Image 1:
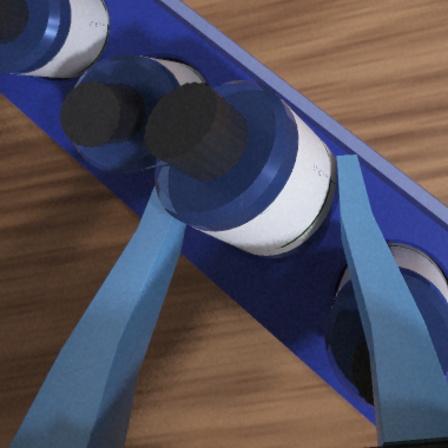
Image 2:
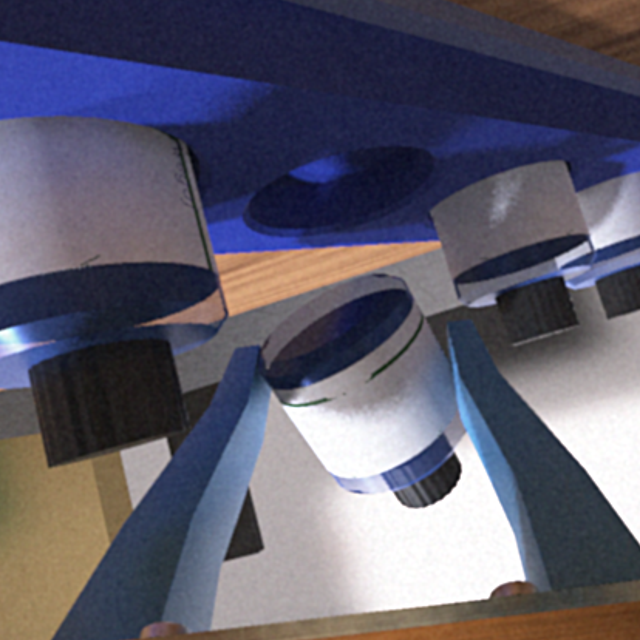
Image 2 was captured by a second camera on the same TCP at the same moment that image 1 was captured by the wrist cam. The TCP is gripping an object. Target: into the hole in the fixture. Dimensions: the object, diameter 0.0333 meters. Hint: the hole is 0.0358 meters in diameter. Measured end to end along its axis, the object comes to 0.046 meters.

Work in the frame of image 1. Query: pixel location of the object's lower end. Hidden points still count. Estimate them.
[285, 193]
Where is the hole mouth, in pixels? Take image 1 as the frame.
[270, 204]
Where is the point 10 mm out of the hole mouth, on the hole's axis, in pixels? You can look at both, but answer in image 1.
[260, 211]
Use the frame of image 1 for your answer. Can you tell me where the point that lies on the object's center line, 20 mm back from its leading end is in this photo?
[247, 166]
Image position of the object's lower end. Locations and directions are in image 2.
[325, 314]
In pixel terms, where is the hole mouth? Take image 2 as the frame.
[344, 198]
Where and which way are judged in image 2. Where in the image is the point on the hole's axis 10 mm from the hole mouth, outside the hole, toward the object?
[359, 247]
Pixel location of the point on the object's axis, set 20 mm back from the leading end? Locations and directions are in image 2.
[374, 392]
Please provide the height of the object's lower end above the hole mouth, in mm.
19.2
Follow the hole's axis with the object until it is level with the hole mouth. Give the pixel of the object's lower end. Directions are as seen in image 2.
[299, 222]
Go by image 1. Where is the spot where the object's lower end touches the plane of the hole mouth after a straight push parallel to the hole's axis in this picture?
[301, 182]
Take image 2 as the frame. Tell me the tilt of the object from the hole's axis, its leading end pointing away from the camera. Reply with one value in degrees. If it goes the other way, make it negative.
-28
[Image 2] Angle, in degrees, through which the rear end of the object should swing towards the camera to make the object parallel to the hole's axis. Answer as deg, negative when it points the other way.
28
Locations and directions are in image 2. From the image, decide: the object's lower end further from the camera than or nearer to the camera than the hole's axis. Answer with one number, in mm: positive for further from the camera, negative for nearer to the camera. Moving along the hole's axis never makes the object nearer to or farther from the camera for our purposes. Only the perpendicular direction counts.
6.9
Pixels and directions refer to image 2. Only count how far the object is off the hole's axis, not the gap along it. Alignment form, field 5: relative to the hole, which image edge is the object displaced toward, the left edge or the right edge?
Left edge
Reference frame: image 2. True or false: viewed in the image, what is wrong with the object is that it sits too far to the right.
False
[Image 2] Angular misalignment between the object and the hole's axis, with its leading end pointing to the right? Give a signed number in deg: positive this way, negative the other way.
-14
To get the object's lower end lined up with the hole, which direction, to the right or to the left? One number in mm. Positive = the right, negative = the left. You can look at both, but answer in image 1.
-9.6
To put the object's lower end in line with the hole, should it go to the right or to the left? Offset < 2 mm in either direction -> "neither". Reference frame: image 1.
left
